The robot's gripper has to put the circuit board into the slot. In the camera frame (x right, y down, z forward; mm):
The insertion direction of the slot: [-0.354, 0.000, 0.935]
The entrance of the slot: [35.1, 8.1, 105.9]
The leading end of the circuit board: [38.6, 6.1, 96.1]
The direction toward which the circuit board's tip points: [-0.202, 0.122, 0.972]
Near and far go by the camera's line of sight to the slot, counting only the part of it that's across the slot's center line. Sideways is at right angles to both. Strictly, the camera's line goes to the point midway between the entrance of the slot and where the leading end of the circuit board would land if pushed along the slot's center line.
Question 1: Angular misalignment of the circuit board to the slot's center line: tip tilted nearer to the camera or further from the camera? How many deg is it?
Further, 10°
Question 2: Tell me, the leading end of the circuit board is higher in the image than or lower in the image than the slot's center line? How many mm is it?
Higher, 2.0 mm
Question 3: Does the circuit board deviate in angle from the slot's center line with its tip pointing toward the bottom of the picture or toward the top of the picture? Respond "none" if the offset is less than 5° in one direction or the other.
Down
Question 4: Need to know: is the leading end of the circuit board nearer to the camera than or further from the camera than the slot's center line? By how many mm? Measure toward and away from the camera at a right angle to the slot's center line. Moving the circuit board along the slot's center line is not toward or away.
Nearer, 0.4 mm
